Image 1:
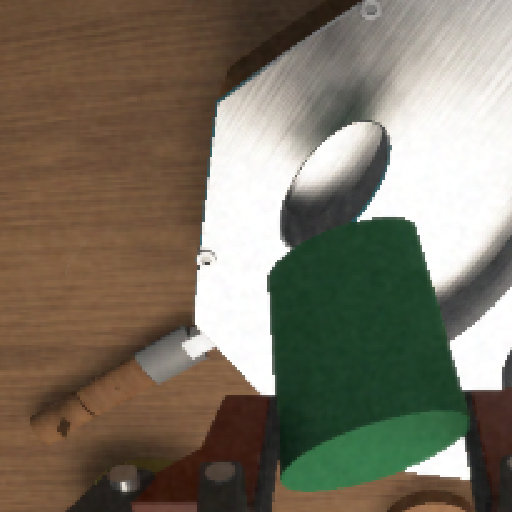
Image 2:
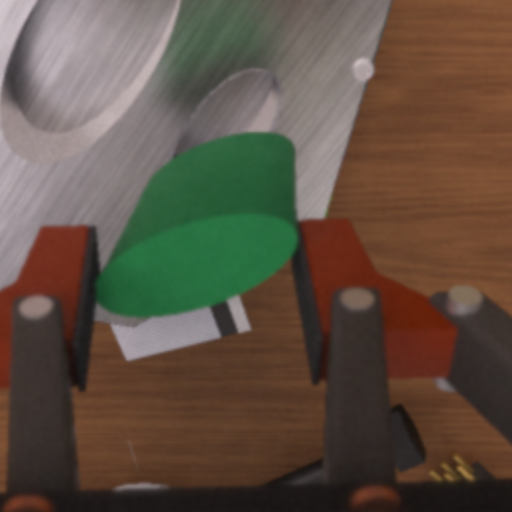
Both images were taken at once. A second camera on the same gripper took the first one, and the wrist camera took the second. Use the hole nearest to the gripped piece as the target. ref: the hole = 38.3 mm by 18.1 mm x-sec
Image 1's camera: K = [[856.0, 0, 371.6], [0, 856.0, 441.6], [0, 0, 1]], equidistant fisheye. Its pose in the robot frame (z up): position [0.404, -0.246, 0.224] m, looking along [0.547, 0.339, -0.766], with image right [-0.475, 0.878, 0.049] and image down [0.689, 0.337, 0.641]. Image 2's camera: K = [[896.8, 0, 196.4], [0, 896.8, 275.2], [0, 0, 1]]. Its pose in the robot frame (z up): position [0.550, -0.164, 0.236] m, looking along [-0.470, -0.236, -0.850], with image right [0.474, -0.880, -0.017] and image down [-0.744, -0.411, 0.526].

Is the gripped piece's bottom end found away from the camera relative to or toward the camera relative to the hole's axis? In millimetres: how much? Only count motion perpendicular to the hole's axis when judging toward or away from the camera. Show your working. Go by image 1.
Image 1: leading end at [341, 254], hole at [333, 188]
Image 2: leading end at [218, 172], hole at [223, 137]
Let g be the gap along the axis, d the offset away from image 1's camera, and s the offset to the right in image 1
s ≈ 1.2 mm
In image 1 it looks 14.2 mm out along the axis: 0.39 g + 0.92 d - 0.01 s = 14.2
In image 2 it looks 7.4 mm out along the axis: 0.39 g - 0.92 d - 0.02 s = 7.4
Solving: g = 27.7 mm, d = 3.7 mm
Answer: away, 3.7 mm
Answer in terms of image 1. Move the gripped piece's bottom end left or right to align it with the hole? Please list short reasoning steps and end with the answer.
Leading end at [341, 254], hole at [333, 188]
Gap along the axis ≈ 27.6 mm
Pushed straight in, it lands at [338, 202]
Its miss has a component of 5.1 px right
Scale that way ≈ 4.16 px/mm
Offset = 5.1 / 4.16 = 1.2 mm
Answer: left
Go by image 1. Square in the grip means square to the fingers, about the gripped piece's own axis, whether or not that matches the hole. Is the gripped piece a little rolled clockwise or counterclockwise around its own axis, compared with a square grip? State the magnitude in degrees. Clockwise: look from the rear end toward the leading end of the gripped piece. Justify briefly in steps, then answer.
Across its leading end, its midline runs from [270, 282] to [414, 226]
Square in the fingers, that would run from [263, 262] to [418, 247]
So it's rolled about 20° counterclockwise
Answer: counterclockwise, 20°
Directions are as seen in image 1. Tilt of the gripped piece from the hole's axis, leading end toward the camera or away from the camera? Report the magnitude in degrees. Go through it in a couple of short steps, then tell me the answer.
Leading end at [341, 254]
50 mm back along its center line: [370, 428]
If it were straight, that would be at [346, 393]
The difference has a component of 38.9 px away from the camera
At about 4.67 px/mm, that's 38.9 / 4.67 = 8.3 mm
Its rear end leans asin(8.3 / 50) = 10° that way, so its leading end points toward the camera
Answer: toward, 10°
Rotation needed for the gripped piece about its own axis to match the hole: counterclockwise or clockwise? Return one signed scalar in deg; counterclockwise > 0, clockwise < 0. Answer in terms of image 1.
34
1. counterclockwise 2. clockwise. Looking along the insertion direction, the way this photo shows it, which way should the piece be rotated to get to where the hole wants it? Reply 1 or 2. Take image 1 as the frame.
1
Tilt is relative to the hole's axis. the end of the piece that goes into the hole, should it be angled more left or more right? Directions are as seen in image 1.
right
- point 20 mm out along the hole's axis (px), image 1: [334, 224]
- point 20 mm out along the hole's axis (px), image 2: [223, 173]
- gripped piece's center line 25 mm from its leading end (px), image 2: [209, 208]
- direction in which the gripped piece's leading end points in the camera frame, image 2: [0.09, -0.38, 0.92]
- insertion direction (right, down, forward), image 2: [0.02, -0.53, 0.85]
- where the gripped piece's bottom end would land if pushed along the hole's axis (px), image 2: [218, 123]
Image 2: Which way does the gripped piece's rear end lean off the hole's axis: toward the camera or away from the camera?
toward
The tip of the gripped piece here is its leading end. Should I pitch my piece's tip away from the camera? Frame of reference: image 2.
No.
